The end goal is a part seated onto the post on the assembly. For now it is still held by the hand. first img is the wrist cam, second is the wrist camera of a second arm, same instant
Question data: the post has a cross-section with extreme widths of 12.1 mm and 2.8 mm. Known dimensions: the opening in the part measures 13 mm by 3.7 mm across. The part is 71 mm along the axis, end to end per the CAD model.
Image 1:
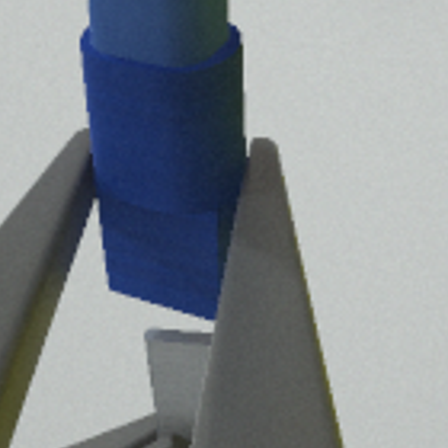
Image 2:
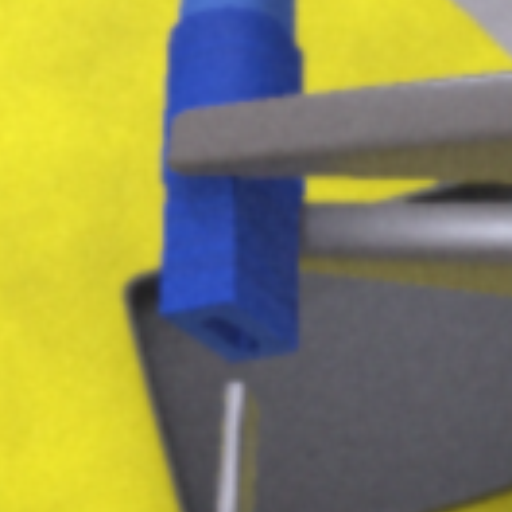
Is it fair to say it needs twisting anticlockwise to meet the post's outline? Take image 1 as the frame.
Yes
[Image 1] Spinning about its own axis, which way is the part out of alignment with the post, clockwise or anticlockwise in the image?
It's out clockwise.
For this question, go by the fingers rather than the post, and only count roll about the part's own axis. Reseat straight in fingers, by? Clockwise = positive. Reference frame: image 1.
-18°
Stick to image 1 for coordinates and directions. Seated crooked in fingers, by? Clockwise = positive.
+18°
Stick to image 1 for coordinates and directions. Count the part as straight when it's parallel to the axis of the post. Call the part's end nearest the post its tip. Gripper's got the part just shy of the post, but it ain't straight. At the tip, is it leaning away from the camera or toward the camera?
Toward
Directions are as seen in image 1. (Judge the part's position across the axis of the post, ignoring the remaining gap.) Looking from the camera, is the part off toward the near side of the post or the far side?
Far side
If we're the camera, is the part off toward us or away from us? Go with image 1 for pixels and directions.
away from us
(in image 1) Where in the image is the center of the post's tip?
[182, 336]
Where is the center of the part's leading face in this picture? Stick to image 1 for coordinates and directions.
[180, 287]
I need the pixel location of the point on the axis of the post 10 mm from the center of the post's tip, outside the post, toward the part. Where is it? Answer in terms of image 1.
[177, 291]
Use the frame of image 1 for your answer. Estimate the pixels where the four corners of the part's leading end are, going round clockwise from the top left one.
[140, 252], [254, 284], [224, 326], [106, 290]
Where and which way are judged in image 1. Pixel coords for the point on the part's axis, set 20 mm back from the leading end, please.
[171, 180]
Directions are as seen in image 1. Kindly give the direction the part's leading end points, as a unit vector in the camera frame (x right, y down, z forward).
[0.00, 0.92, 0.40]
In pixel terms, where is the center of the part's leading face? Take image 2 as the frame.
[231, 334]
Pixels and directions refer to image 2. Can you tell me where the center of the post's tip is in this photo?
[243, 399]
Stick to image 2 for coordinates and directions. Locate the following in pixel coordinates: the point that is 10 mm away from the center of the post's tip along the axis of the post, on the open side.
[249, 324]
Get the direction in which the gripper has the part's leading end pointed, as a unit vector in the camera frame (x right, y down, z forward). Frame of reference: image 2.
[0.04, 0.94, -0.34]
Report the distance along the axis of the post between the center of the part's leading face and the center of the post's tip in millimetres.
8.6 mm
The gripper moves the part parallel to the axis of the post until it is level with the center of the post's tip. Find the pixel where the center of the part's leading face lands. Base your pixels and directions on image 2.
[226, 398]
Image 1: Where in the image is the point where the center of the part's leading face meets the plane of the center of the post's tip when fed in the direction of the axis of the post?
[184, 326]
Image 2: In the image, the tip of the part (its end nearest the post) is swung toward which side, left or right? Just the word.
right
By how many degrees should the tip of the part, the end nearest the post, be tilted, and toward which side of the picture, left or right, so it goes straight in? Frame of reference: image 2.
4° to the left
